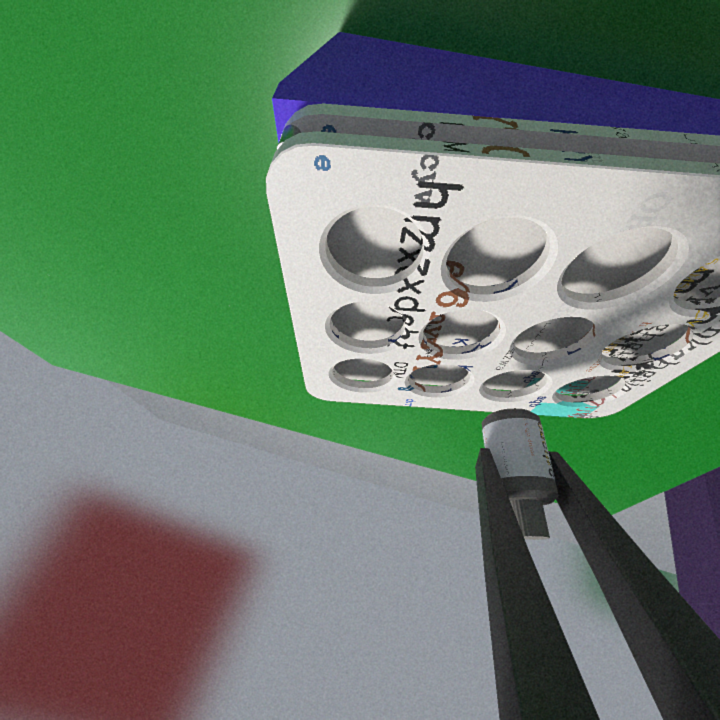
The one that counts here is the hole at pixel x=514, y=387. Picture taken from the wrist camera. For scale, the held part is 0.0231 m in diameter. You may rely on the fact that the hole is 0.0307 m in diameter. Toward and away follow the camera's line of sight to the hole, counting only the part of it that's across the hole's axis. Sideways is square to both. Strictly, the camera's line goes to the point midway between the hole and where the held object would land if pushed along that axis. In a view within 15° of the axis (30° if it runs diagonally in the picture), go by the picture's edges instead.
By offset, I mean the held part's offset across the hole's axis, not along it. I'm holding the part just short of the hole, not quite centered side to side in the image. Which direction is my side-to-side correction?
Rightward.
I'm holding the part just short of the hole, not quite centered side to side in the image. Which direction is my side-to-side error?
Leftward.
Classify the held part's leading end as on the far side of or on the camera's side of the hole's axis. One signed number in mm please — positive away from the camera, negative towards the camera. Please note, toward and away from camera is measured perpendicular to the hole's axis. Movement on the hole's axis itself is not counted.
-19.4
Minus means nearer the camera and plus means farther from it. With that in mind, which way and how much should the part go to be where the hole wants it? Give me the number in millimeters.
+19.4 mm
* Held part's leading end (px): x=509, y=417
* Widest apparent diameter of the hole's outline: 66 px
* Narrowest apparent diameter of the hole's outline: 27 px
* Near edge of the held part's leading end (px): x=507, y=408
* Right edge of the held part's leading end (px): x=533, y=414
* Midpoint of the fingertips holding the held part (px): x=514, y=457
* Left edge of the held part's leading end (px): x=486, y=420
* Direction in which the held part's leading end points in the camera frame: [0.05, -0.84, 0.53]
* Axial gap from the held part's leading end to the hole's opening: 23.5 mm
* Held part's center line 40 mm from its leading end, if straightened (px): x=528, y=519
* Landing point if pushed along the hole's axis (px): x=500, y=370
